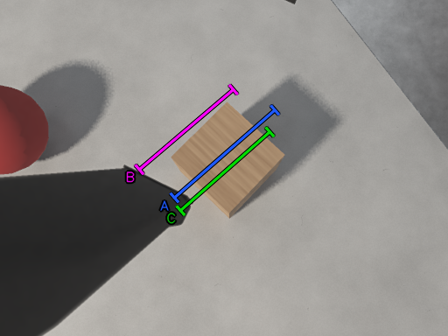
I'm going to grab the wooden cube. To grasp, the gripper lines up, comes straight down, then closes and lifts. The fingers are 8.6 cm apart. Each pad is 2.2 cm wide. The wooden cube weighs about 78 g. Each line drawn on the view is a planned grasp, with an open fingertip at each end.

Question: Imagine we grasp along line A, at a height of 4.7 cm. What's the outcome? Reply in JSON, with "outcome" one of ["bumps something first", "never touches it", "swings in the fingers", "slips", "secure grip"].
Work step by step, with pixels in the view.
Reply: Open fingertips: (174, 197) and (274, 110)
Way in: clear.
The fingers overlap it by 0.4 cm from their tips.
Width at the pads: 5.1 cm
Once gripped, the pads press on it head-on.
Weight: about 78 g
Center of mass: (228, 164), 0.3 cm horizontally from the middle of where it's gripped
The pads can hold that.
Answer: {"outcome": "secure grip"}
